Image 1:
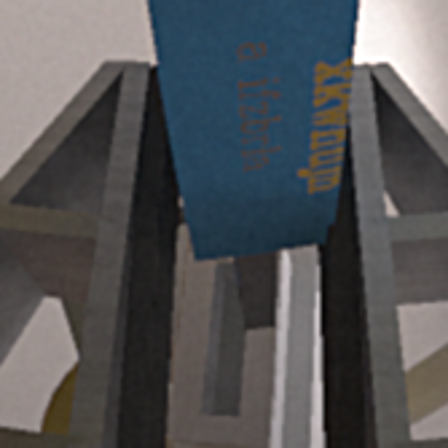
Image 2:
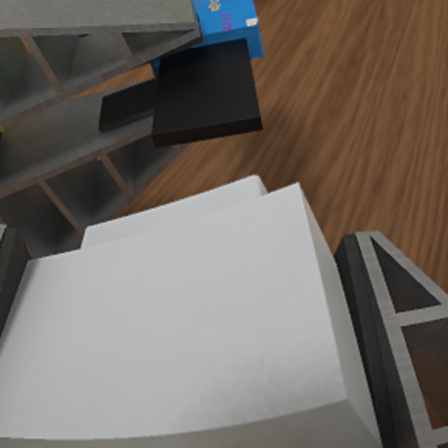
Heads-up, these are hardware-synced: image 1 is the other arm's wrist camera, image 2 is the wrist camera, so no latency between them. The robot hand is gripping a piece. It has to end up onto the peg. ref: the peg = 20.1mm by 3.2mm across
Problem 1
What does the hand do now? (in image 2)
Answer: Tilt the piece's tail end 6 degrees further from the camera, pivoting on its leading end. Twist it 13 degrees clockwise, as seen from its tail end. Move the piece 4 mm to the right and 4 mm nearer to the camera. Then slide it straight on.
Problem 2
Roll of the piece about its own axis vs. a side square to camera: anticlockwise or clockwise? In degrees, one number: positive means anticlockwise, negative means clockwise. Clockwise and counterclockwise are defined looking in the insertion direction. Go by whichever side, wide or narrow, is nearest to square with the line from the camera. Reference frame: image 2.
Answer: 28
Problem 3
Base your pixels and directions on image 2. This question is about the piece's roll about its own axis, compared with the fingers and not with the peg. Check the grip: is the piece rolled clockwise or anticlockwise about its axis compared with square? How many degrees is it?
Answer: anticlockwise, 26 degrees
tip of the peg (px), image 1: (246, 246)
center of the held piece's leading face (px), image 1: (227, 337)
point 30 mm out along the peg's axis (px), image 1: (251, 325)
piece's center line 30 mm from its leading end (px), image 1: (256, 384)
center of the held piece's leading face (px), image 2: (183, 229)
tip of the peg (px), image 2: (207, 133)
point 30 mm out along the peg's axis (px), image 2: (210, 270)
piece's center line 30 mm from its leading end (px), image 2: (173, 399)
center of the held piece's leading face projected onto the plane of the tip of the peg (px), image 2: (185, 151)
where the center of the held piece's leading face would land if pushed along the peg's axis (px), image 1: (219, 288)
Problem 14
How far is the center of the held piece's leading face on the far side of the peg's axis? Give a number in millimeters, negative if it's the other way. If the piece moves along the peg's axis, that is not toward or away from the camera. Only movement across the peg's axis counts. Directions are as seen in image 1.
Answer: -5
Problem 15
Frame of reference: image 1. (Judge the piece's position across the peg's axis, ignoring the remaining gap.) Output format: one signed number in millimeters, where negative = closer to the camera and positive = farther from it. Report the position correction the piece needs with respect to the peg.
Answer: 5
